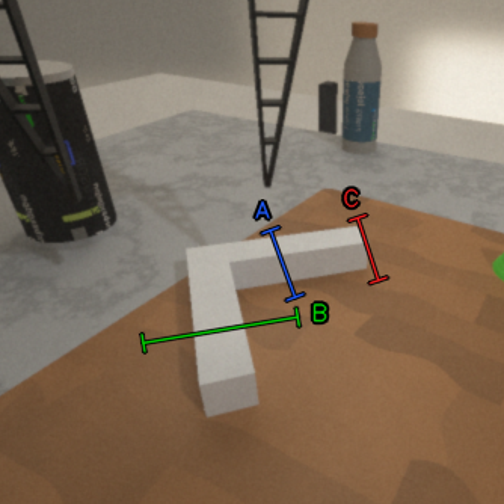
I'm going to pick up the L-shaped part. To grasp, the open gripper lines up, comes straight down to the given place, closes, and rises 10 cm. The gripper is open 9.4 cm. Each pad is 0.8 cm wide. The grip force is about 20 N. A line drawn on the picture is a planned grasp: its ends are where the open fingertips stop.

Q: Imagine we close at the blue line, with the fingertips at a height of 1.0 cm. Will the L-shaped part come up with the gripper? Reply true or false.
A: true
